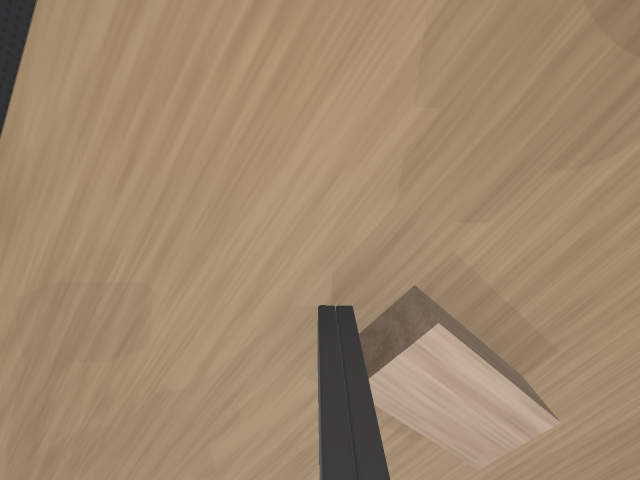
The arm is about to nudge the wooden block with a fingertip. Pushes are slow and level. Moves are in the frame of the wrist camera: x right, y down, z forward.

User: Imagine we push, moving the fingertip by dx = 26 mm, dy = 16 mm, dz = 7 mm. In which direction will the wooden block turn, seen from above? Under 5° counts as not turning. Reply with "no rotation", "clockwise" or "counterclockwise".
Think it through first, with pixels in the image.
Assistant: The push goes from [334, 321] to [391, 352].
In the image, it goes mostly right.
The center of mass is at [448, 381]. Projected to the push's height, it's at [446, 377].
The push's line passes through the center of mass.
Pushing right, through the center of mass, slides it with almost no turn.
Answer: no rotation

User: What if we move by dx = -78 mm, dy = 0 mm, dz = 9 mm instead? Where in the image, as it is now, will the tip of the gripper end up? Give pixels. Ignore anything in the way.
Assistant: [163, 316]

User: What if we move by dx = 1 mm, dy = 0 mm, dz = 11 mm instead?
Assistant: [334, 314]

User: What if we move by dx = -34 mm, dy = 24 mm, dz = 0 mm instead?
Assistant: [253, 378]
